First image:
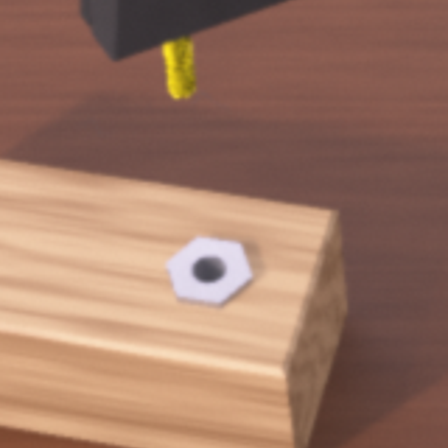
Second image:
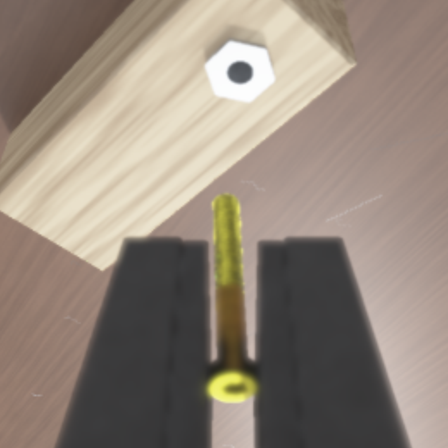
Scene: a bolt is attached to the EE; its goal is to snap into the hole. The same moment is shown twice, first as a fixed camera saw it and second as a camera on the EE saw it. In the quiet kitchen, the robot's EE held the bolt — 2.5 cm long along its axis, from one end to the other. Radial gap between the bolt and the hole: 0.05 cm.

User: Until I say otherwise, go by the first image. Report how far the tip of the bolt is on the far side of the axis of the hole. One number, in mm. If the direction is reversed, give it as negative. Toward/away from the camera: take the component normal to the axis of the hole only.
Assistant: 2.0

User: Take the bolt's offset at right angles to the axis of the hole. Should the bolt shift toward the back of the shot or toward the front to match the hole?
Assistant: Toward the front
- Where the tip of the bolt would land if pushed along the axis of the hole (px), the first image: x=207, y=256
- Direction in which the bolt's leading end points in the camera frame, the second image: [-0.03, -0.69, 0.72]
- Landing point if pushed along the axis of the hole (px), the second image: x=227, y=68
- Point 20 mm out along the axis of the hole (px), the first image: x=192, y=154
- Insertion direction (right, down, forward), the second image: [0.00, -0.70, 0.72]
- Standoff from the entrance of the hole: 28.7 mm
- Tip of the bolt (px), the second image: x=225, y=202
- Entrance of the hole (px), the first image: x=209, y=269
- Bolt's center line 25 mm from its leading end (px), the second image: x=233, y=386
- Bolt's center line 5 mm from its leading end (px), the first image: x=178, y=57
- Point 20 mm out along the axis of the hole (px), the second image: x=241, y=160
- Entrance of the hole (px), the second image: x=240, y=72
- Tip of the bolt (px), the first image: x=182, y=88

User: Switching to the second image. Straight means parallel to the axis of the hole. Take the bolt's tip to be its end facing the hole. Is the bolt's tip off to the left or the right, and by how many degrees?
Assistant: The left, 2°
